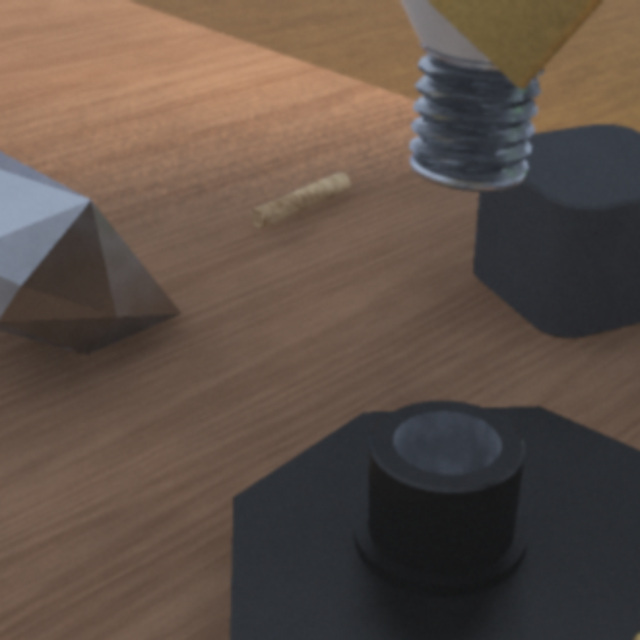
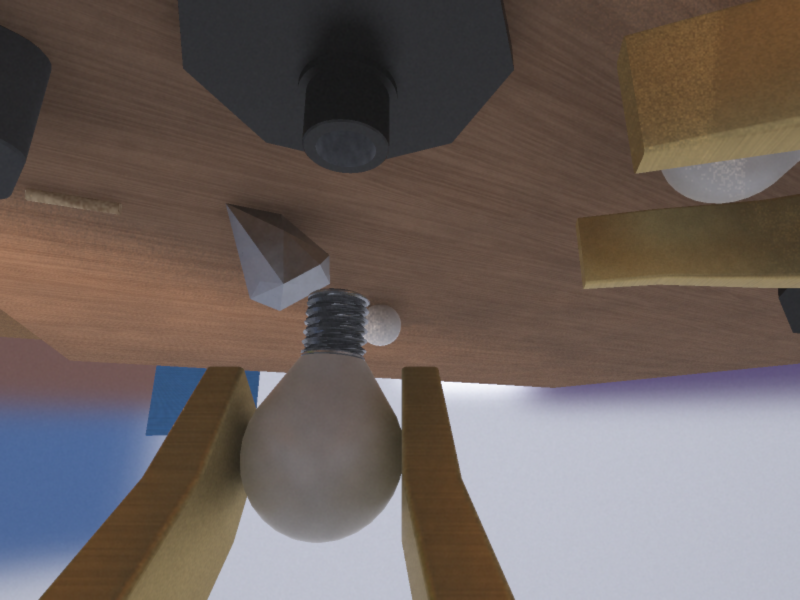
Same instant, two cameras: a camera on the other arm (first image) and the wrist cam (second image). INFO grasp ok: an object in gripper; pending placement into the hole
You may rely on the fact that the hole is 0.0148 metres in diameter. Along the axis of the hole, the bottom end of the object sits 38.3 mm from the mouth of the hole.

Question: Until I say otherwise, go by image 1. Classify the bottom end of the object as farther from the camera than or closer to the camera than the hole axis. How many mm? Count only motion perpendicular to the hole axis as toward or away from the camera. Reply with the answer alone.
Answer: 0.2 mm farther

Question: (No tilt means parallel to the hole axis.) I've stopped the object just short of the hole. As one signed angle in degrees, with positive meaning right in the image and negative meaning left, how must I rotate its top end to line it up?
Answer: -3°

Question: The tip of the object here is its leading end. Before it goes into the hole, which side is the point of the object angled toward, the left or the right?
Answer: It's angled toward the left.

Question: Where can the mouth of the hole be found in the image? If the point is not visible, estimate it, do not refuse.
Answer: (447, 441)

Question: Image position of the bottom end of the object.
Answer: (467, 171)

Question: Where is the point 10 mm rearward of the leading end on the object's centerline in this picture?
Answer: (478, 82)

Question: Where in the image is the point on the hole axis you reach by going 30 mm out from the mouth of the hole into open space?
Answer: (462, 238)

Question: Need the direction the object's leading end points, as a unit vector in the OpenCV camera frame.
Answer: [-0.09, 0.81, 0.58]

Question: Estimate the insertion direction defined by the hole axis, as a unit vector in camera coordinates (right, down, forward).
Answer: [-0.03, 0.80, 0.61]

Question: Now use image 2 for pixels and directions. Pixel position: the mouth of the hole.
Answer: (346, 149)

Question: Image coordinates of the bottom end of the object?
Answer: (339, 298)

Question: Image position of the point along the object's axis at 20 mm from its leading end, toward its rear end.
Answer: (330, 389)

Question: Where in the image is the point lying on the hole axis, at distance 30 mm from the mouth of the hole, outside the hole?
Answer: (341, 263)

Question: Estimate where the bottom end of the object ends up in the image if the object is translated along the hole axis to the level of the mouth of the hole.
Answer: (345, 150)

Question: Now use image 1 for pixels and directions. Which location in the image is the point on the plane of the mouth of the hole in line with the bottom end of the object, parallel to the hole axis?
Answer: (447, 440)
